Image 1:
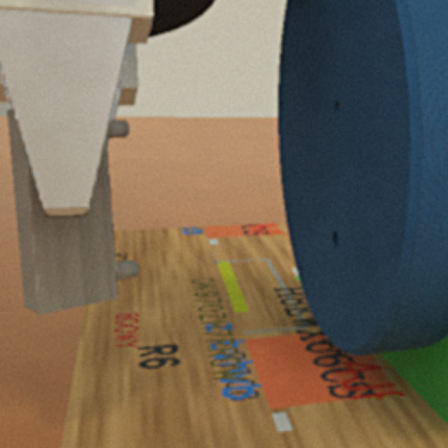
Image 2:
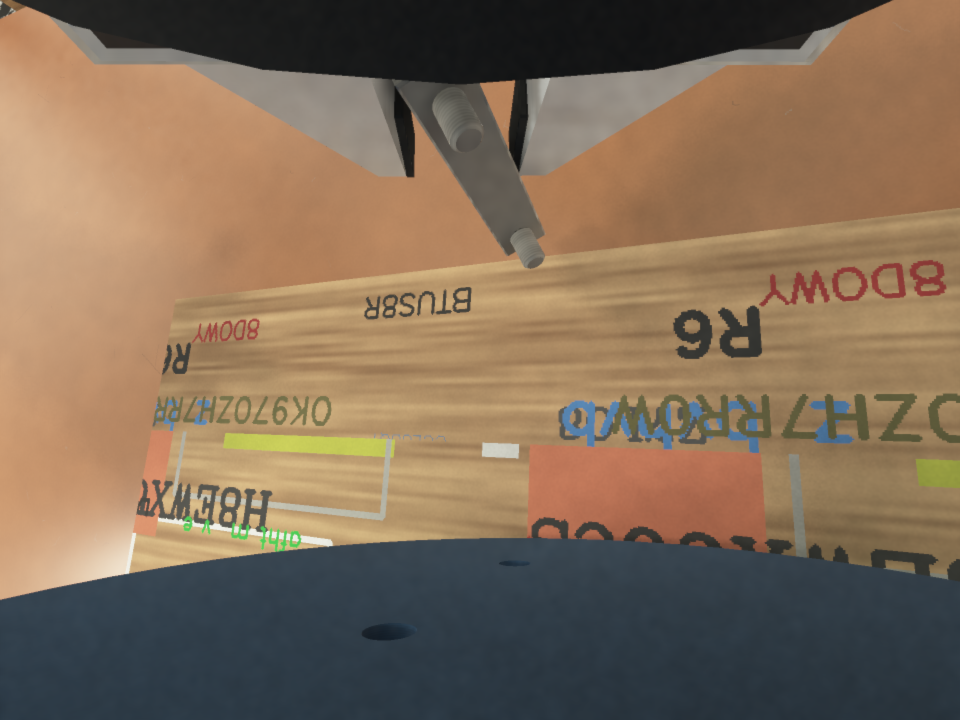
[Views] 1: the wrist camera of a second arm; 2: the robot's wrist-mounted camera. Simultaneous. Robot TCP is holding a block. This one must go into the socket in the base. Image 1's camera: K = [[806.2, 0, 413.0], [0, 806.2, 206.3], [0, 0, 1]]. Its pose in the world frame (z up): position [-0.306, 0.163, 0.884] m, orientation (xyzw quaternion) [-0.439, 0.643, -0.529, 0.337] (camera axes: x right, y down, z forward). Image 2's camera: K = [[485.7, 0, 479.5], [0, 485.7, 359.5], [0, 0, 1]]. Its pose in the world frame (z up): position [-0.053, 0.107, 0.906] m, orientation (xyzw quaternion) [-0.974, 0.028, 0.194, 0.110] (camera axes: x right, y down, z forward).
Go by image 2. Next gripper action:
Swing the block's rear end 22.0 degrees right and 8.5 degrees closer to the camera, pivoting on its leading end. Roll it 3.7 degrees clockwise, as seen from its rear end. Shift the block 7 mm left and 3 mm closer to the camera. Then push it straight in.

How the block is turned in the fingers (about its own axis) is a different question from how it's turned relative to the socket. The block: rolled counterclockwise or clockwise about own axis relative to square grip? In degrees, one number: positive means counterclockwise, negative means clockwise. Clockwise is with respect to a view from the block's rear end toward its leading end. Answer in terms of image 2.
-22.1

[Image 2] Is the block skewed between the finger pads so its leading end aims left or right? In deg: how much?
20.9 degrees right
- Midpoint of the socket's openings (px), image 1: (336, 175)
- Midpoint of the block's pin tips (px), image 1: (131, 199)
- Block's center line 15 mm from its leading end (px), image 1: (77, 205)
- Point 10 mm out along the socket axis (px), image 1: (303, 177)
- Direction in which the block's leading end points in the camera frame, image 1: [0.69, -0.12, 0.71]
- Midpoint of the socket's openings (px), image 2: (468, 588)
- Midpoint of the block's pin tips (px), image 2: (509, 215)
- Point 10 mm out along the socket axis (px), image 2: (468, 510)
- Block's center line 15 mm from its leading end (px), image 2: (475, 151)
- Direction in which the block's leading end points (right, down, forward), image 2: [0.38, 0.86, -0.35]
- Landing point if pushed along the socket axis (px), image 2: (519, 583)
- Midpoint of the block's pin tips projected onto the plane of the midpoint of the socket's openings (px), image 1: (330, 189)

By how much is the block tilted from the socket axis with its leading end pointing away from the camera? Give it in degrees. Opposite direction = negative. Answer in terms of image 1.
23.2
